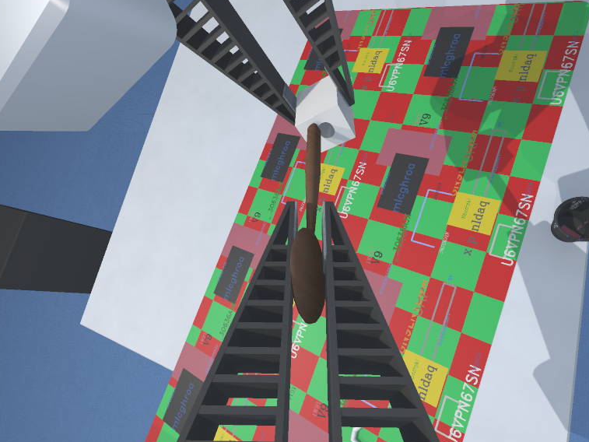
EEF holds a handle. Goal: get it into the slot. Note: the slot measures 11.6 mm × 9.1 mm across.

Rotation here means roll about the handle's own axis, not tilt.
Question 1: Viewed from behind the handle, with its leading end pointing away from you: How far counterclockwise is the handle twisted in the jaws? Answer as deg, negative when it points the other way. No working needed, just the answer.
30

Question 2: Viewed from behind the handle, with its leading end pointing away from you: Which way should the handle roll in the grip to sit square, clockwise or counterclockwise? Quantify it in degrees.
Clockwise, 30°

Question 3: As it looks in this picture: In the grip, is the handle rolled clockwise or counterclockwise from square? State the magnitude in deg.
Counterclockwise, 30°
